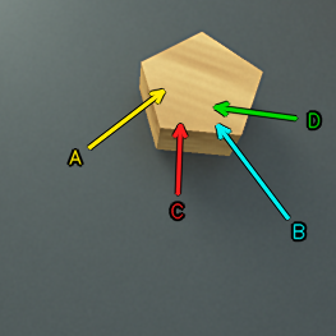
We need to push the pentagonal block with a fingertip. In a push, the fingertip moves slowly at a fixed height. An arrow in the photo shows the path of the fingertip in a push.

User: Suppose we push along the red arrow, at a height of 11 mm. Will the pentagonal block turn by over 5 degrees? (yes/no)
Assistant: yes
